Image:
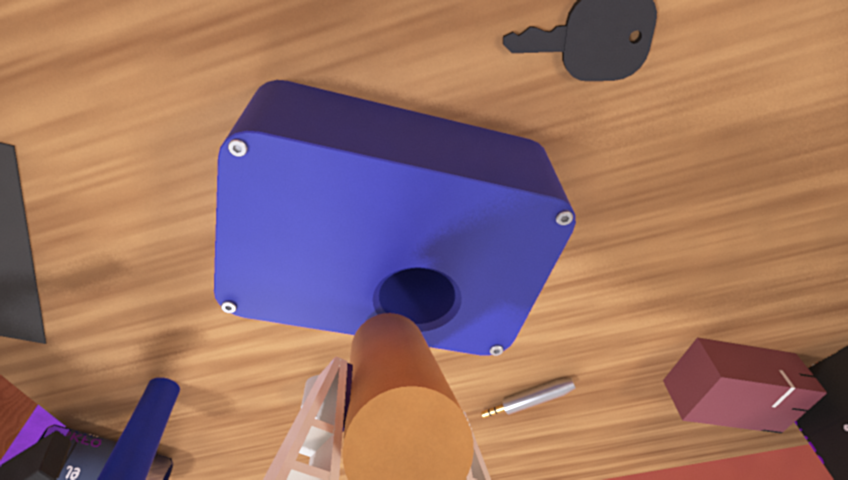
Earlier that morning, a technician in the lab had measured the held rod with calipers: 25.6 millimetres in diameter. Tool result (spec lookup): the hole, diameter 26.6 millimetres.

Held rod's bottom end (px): (388, 350)
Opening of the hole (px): (417, 301)
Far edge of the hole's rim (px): (416, 328)
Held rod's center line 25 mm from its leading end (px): (392, 371)
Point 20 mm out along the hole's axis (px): (418, 345)
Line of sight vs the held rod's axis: 14.7°
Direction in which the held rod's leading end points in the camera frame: [-0.12, -0.04, 0.99]
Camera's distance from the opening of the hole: 17.8 cm
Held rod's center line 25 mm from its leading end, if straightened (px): (385, 413)
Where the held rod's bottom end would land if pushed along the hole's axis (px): (389, 330)
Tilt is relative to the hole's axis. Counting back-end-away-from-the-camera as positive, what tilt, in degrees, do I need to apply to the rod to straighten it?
34.4 degrees
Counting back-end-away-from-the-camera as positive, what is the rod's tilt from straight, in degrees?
-34.4 degrees
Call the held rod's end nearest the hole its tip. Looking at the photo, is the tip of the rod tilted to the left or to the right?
To the left.
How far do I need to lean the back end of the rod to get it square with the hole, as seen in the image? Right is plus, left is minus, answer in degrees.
-4.7°
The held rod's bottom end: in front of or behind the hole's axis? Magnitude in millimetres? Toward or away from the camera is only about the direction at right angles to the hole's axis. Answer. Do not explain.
14.3 mm behind
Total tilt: 34.7°
